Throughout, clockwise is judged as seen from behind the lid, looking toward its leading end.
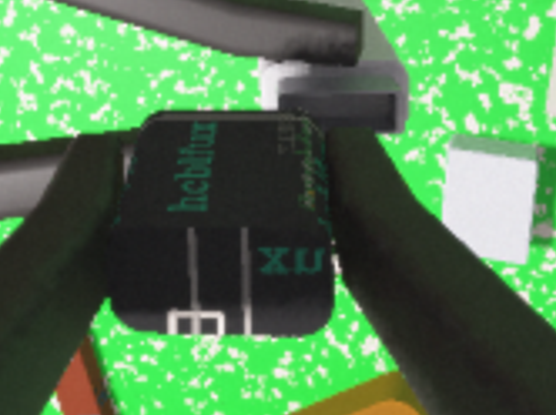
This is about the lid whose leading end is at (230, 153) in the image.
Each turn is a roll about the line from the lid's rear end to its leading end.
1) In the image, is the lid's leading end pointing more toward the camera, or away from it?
Away
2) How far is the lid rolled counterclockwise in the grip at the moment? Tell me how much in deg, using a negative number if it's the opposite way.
0
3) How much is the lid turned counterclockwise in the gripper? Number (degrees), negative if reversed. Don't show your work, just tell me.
0
